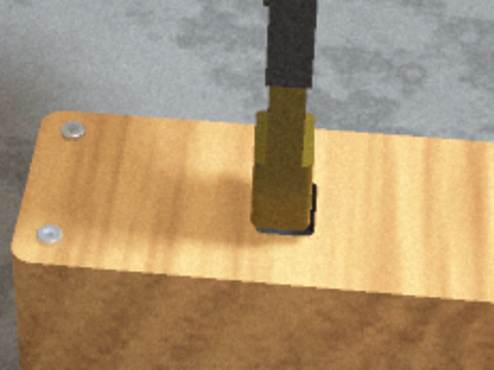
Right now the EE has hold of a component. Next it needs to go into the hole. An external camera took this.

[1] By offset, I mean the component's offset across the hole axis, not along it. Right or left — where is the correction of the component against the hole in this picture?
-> Right

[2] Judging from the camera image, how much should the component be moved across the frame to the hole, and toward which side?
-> 1 mm toward the right

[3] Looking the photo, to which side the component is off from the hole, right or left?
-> Left

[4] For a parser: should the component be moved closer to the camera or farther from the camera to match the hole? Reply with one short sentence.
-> It should be moved farther from the camera.

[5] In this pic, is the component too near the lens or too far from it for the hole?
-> Too near

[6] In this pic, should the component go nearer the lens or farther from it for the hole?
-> Farther
